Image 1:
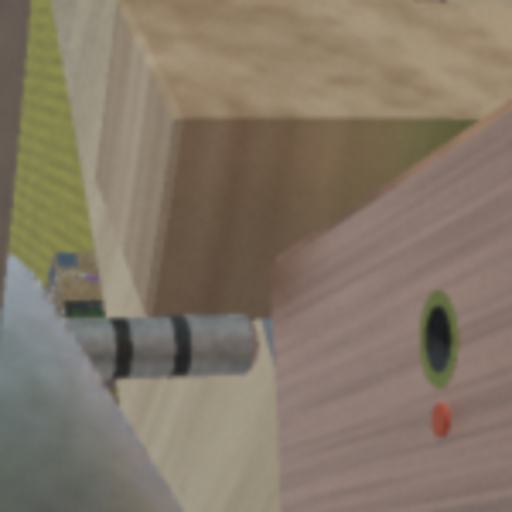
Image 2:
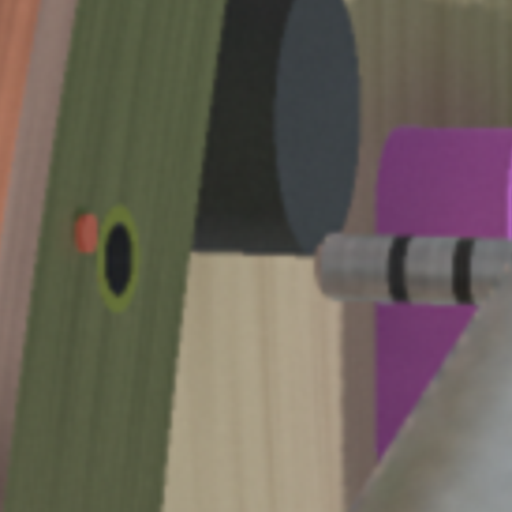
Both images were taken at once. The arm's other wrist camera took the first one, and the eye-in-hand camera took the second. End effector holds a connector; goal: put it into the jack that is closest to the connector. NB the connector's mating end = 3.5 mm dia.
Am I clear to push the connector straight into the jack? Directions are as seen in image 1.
Yes. It's lined up and straight, so slide it straight in.

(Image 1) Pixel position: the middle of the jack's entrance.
(438, 339)

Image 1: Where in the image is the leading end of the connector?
(252, 344)

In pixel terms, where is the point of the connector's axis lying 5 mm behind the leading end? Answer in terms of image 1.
(170, 347)

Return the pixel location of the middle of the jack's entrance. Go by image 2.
(118, 259)

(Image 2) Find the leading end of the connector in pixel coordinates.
(321, 266)

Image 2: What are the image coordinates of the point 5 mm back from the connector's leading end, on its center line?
(411, 269)

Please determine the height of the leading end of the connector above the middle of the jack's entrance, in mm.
12.0 mm

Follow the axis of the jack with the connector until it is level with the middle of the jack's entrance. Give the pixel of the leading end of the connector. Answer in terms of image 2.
(118, 258)

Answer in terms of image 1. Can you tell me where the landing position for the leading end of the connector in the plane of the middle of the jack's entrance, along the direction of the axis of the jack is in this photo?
(438, 339)
